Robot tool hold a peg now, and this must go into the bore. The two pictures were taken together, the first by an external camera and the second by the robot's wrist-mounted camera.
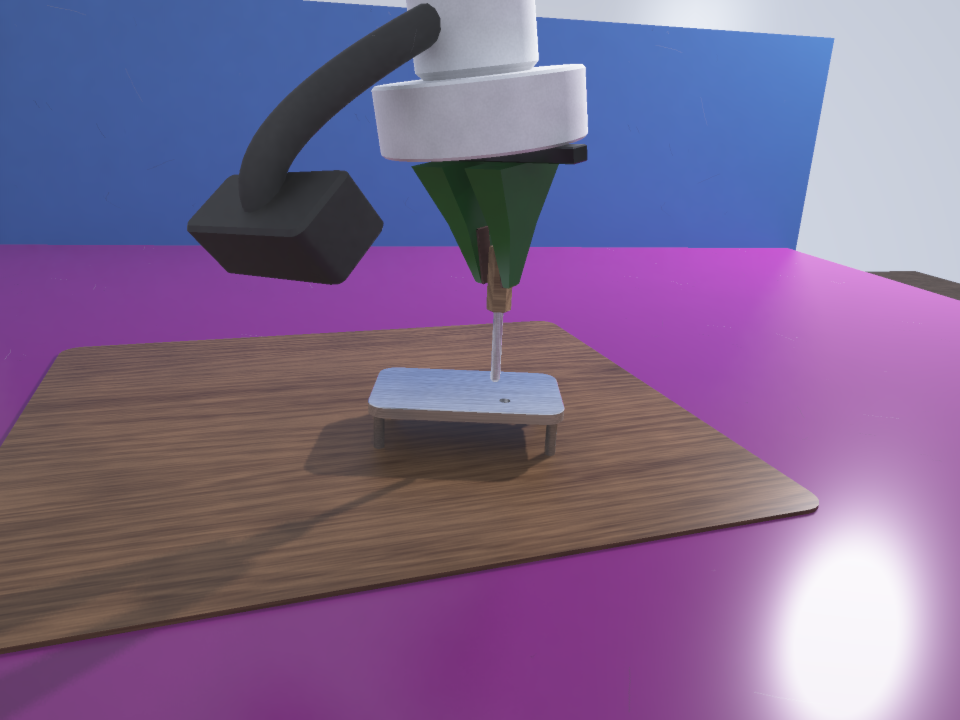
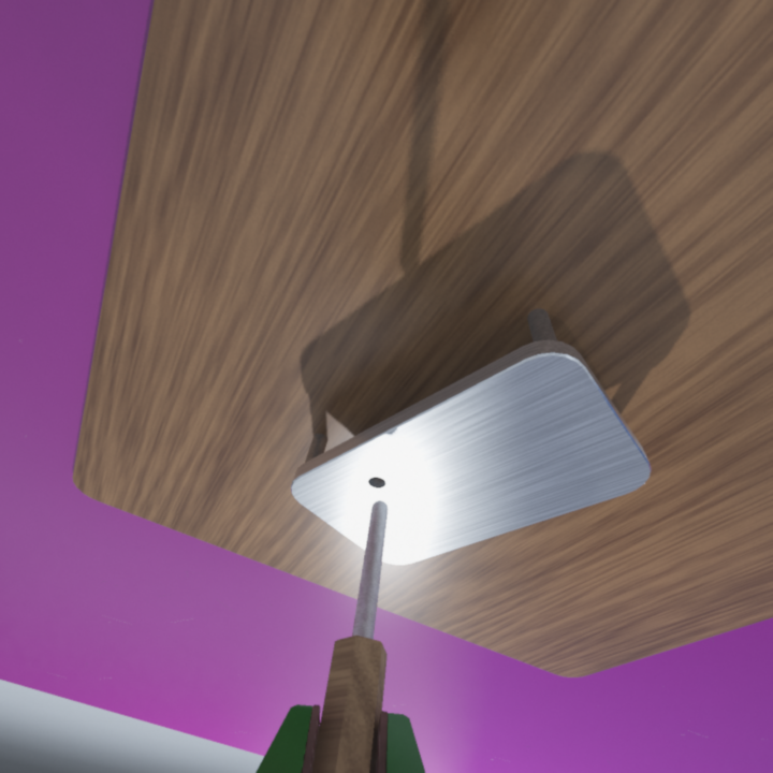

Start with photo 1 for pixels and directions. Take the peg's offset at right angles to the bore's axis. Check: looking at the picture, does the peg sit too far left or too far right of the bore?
Too far left

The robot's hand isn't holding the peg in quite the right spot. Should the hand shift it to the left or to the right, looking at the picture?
It should shift it to the right.

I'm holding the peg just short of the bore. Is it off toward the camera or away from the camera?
It's off toward the camera.

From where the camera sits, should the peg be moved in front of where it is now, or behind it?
behind

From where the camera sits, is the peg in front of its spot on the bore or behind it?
in front
